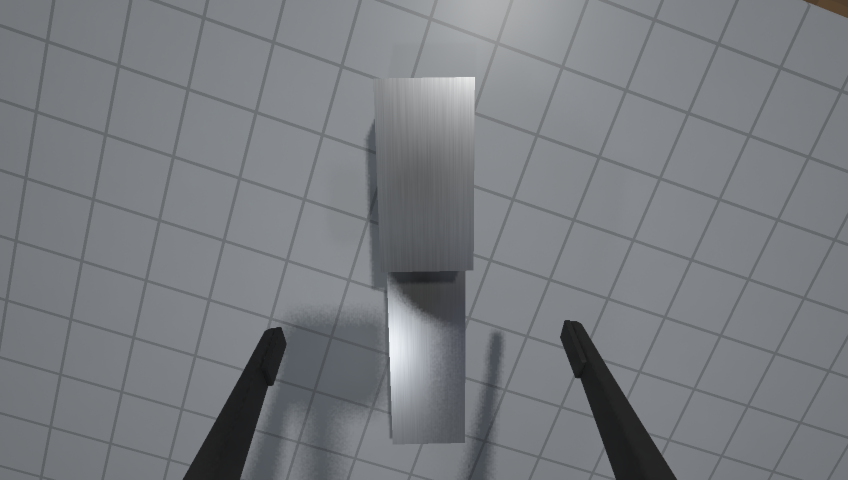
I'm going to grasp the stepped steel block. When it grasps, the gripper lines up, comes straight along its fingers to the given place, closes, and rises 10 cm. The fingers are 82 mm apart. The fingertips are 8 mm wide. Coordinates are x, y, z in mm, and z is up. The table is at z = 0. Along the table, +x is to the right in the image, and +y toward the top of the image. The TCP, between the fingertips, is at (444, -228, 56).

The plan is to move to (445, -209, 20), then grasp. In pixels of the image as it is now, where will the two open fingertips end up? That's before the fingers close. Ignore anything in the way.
(313, 249) and (531, 244)

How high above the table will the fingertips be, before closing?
20 mm

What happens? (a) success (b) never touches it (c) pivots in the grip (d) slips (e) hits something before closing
a
